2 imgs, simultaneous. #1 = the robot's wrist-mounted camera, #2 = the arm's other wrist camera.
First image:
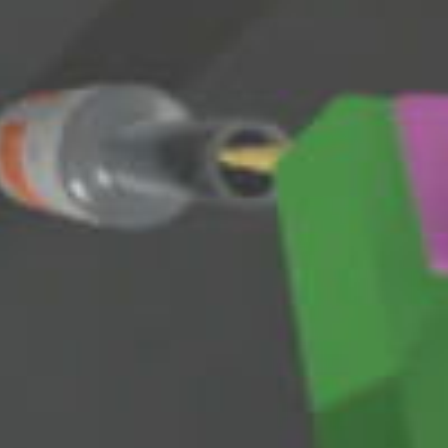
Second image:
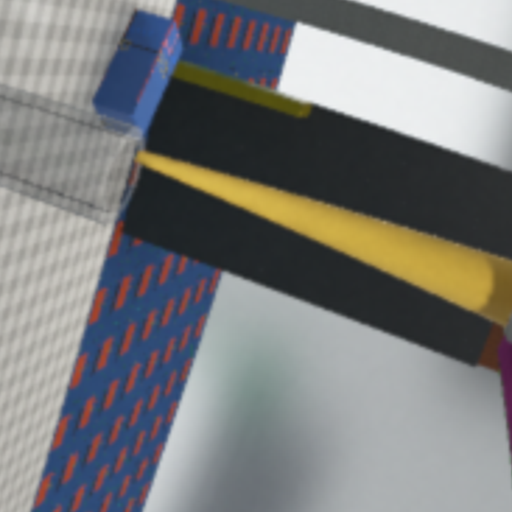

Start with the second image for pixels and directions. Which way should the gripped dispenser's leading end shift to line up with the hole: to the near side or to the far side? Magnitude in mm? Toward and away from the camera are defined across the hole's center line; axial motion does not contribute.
far side, 4.0 mm
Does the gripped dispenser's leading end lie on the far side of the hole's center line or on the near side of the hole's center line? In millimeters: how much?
near side, 4.0 mm
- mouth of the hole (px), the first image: (251, 163)
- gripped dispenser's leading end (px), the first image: (224, 156)
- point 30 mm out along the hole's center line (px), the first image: (357, 169)
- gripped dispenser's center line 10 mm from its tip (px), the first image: (255, 157)
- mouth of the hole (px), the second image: (121, 176)
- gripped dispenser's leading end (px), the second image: (138, 156)
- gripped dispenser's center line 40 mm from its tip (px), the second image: (447, 269)
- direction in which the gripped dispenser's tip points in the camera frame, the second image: [-0.86, -0.35, 0.37]
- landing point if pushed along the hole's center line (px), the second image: (120, 149)
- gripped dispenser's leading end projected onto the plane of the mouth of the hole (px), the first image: (217, 155)
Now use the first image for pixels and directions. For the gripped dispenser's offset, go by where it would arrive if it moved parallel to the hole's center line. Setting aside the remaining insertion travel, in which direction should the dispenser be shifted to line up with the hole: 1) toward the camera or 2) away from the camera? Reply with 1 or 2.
2
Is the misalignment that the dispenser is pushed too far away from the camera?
No
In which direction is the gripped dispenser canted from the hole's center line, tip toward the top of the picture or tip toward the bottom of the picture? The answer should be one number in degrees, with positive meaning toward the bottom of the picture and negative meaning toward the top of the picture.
0
